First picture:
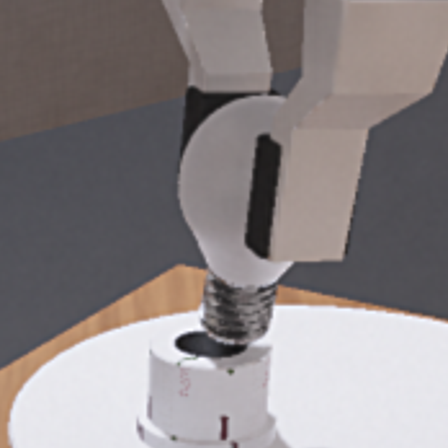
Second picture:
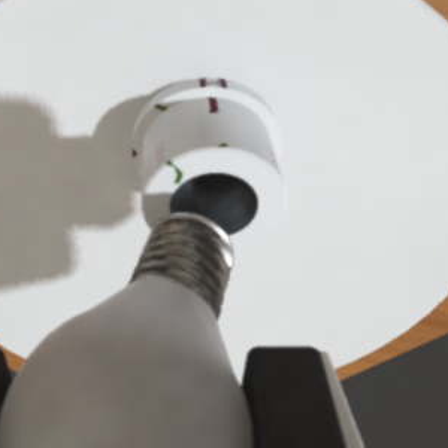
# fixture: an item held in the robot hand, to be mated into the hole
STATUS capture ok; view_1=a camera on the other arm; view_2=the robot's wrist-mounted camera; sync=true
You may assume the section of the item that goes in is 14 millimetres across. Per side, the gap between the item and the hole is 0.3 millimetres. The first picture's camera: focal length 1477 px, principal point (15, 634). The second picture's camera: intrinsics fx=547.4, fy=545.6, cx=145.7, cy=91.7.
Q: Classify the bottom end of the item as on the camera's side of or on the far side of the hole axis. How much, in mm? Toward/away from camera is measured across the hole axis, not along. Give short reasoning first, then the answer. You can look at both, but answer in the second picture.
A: The second picture: leading end at (192, 244), hole at (213, 206)
The first picture: leading end at (234, 323), hole at (210, 343)
Let g be the gap along the axis, d the offset away from the second picture's camera, and s the offset to the right in the second picture
s ≈ -4.0 mm
In the second picture it looks 5.4 mm out along the axis: 0.69 g + 0.72 d + 0.02 s = 5.4
In the first picture it looks 4.2 mm across the axis (right is positive): 0.89 d - 0.46 s = 4.2
Solving: g = 5.2 mm, d = 2.7 mm
Final answer: far side, 2.7 mm

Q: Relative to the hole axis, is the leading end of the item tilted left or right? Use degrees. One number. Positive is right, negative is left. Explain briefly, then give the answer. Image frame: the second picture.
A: Leading end at (192, 244)
30 mm back along its center line: (128, 429)
If it were straight, that would be at (208, 446)
The difference has a component of 77.9 px left
At about 8.81 px/mm, that's 77.9 / 8.81 = 8.8 mm
Its back end leans asin(8.8 / 30) = 17° that way, so its leading end points right
Final answer: 17

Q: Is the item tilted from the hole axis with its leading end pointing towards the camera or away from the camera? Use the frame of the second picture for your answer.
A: away

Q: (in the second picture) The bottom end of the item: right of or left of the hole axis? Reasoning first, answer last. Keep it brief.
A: Leading end at (192, 244), hole at (213, 206)
Gap along the axis ≈ 5.2 mm
Pushed straight in, it lands at (190, 220)
Its miss has a component of 24.4 px left
Scale that way ≈ 6.06 px/mm
Offset = 24.4 / 6.06 = 4.0 mm
Final answer: left
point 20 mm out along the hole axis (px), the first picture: (216, 242)
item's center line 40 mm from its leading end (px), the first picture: (268, 135)
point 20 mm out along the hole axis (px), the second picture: (227, 312)
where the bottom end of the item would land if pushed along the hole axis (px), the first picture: (232, 349)
